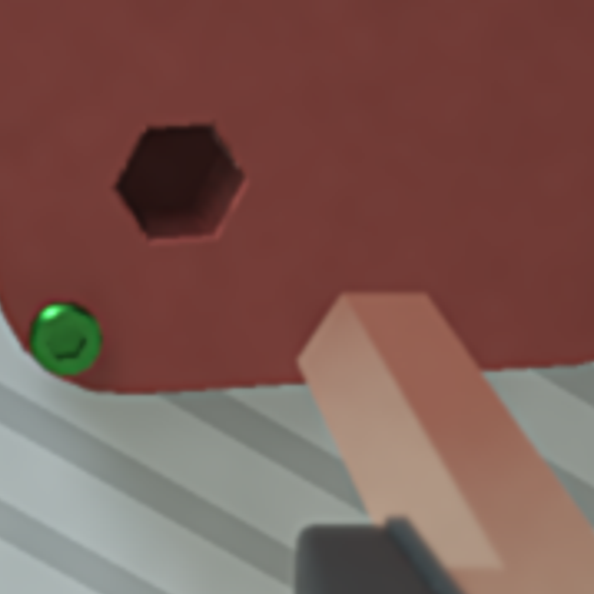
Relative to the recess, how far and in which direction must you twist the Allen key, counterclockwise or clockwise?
Twist it 3.6° counterclockwise.
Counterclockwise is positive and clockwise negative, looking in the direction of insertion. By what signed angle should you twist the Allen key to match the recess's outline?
+3.6°
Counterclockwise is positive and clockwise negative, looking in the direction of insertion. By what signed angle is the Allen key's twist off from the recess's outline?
-3.6°
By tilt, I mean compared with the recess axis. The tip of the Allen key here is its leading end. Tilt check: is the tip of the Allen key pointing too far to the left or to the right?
right
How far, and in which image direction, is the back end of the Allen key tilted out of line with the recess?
3.9° to the left
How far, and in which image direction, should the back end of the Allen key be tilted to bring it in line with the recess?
3.9° to the right
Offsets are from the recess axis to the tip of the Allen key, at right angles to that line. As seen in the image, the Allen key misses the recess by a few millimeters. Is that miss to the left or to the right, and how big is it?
To the right, 4.2 mm
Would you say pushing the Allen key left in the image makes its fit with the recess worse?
No
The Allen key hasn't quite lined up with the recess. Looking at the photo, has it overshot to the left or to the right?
It has overshot to the right.
